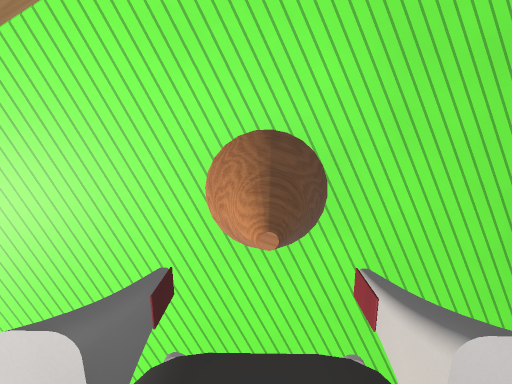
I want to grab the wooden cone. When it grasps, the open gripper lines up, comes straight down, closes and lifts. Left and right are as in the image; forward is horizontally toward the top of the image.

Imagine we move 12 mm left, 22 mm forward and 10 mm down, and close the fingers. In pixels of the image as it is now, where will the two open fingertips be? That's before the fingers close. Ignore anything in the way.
(150, 224) and (323, 224)

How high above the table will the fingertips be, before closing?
54 mm

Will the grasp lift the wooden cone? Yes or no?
Yes

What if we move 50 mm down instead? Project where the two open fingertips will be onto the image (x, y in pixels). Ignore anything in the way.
(199, 237) and (327, 237)

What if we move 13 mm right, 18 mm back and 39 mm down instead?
(219, 272) and (352, 273)

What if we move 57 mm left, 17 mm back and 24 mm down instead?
(85, 284) and (229, 285)

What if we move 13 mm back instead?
(175, 308) and (351, 309)

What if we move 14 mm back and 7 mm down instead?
(180, 299) and (346, 301)

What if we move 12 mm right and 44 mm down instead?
(217, 241) and (350, 241)

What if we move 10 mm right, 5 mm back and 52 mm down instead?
(216, 243) and (341, 244)
